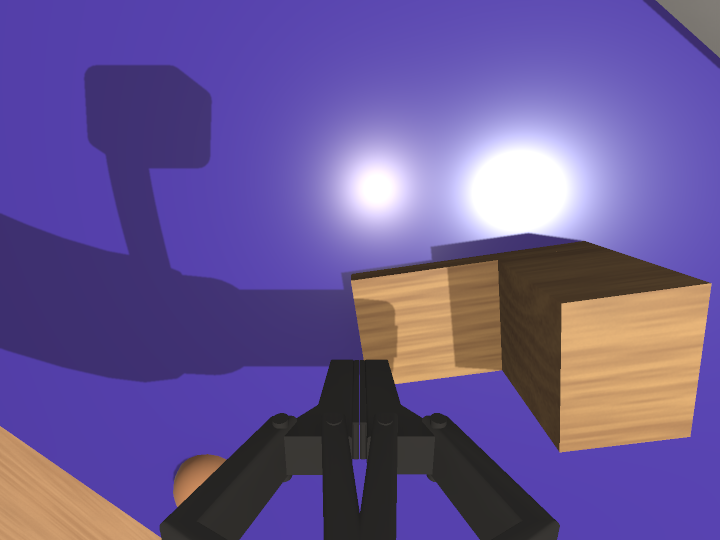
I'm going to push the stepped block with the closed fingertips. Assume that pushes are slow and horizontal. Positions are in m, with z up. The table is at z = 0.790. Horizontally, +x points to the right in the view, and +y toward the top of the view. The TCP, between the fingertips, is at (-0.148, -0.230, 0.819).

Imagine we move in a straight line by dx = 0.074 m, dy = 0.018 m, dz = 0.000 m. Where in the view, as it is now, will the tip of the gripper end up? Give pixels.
(557, 332)

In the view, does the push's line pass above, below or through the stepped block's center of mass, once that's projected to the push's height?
Through it

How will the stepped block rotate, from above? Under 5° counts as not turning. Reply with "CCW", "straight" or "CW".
straight

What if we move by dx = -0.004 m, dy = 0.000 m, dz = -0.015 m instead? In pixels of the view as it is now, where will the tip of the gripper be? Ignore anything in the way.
(350, 354)

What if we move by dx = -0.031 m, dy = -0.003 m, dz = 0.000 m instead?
(279, 381)
